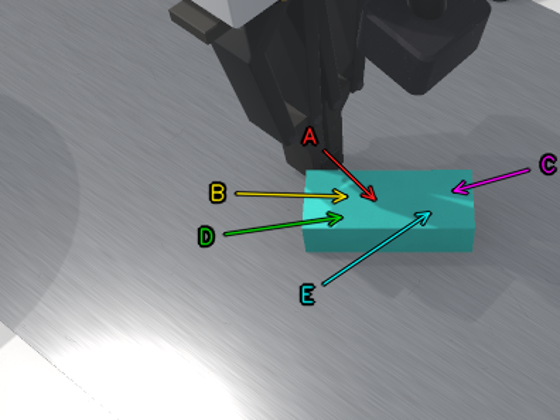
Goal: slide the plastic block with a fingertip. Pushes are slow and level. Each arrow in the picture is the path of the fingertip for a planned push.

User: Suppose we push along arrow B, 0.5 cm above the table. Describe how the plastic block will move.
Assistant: It slides, and turns clockwise by about 15° (seen from above).
